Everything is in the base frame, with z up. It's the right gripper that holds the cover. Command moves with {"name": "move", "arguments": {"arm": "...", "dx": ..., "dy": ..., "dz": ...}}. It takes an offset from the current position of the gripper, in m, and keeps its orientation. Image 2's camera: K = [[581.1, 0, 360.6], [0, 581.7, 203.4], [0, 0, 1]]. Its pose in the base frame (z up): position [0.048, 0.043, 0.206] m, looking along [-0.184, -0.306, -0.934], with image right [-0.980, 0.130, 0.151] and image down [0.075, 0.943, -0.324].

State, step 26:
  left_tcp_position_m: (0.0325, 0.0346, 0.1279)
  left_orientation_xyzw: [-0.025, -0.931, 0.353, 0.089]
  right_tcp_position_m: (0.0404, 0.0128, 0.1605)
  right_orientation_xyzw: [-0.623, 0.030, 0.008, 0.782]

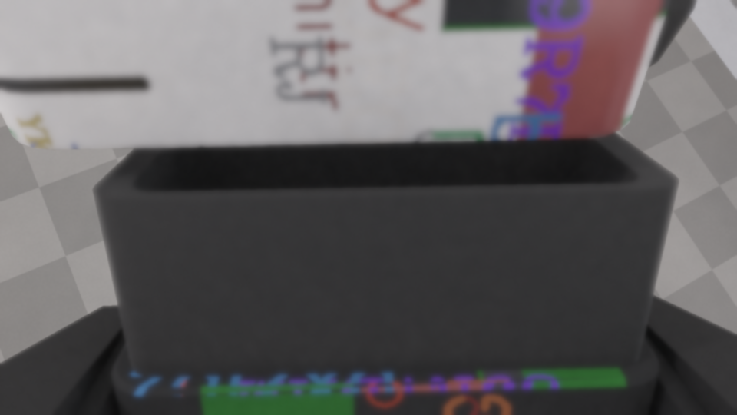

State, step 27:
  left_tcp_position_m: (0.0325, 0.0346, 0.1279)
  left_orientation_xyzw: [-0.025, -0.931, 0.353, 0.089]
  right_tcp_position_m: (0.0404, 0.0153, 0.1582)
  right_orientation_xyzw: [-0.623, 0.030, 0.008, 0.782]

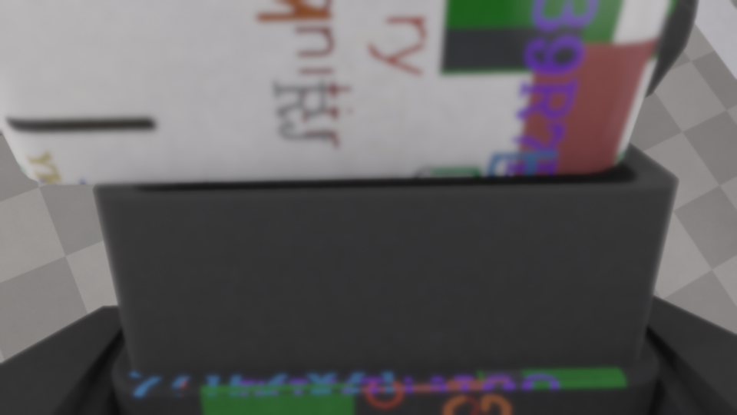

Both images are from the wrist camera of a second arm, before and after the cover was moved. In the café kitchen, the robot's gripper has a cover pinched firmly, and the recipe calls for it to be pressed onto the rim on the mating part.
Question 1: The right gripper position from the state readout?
(0.0404, 0.0153, 0.1582)
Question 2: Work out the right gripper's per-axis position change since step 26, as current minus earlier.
(0.0000, 0.0025, -0.0023)
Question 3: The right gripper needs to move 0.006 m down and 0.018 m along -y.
{"name": "move", "arguments": {"arm": "right", "dx": 0.0000, "dy": -0.0180, "dz": -0.0060}}
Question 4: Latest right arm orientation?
[-0.623, 0.030, 0.008, 0.782]
